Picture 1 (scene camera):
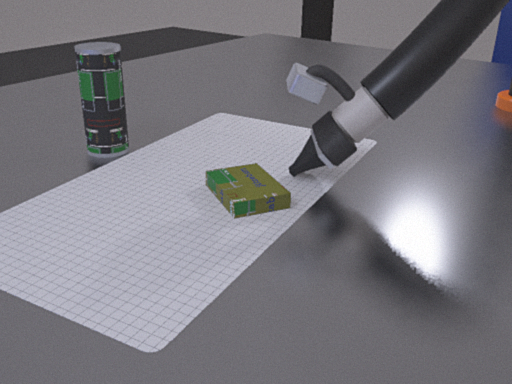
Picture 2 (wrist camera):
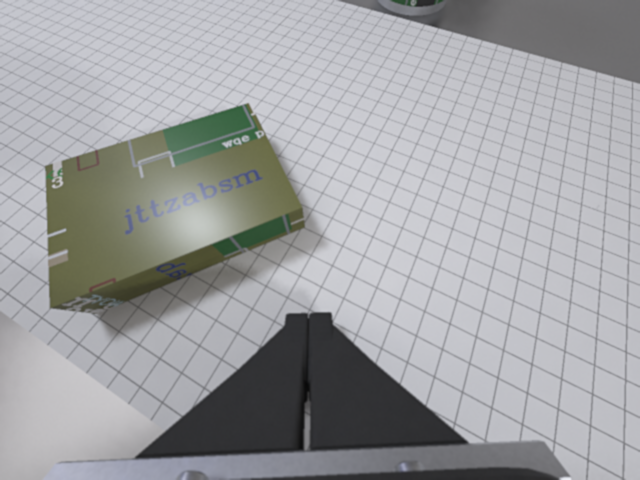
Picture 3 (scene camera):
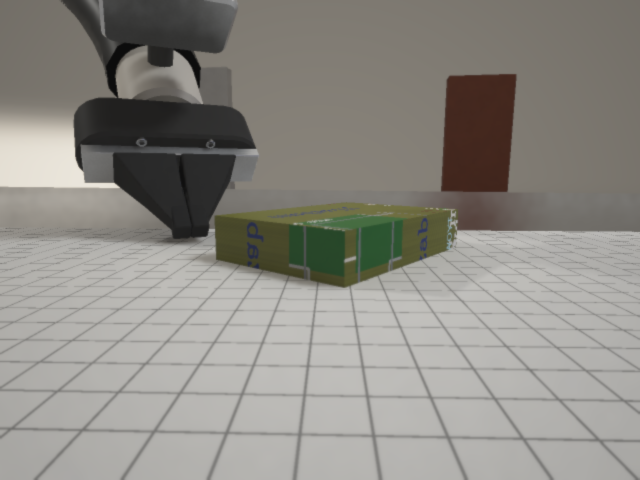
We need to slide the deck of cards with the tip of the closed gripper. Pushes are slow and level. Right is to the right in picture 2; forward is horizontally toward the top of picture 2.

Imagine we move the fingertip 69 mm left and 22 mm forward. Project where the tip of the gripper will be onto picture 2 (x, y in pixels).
[136, 262]

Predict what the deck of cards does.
It slides, and turns clockwise by about 20° (seen from above).

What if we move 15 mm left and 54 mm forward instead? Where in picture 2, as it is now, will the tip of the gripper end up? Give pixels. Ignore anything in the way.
[278, 194]
